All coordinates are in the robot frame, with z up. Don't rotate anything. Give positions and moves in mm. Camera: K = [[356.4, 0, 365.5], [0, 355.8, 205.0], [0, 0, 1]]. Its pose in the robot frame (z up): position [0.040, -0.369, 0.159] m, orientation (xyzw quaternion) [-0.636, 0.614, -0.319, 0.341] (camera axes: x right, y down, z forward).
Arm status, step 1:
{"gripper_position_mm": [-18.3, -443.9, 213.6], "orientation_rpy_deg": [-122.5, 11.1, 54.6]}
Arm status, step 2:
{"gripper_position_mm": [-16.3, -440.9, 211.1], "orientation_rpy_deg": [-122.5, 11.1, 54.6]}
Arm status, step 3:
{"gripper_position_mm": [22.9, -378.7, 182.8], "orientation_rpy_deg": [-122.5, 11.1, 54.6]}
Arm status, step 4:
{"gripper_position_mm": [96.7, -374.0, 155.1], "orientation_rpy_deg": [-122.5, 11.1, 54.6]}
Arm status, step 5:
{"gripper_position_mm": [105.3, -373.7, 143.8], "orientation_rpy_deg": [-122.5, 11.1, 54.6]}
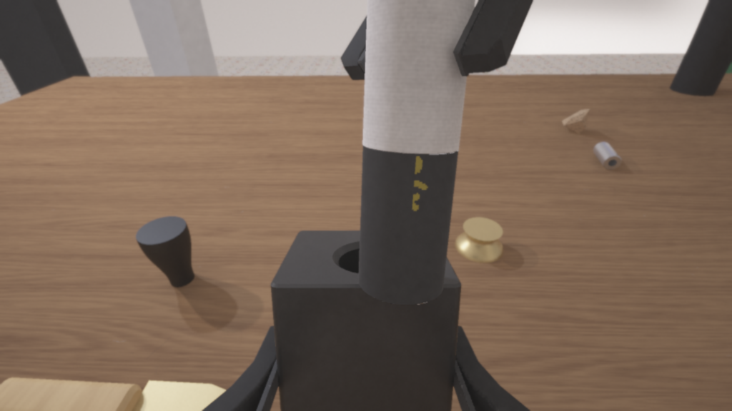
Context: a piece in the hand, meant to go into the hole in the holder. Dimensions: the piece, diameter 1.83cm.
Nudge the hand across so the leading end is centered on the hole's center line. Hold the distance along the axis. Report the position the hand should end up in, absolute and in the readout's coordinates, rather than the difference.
[121.6, -368.0, 138.3]

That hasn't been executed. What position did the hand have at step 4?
[96.7, -374.0, 155.1]
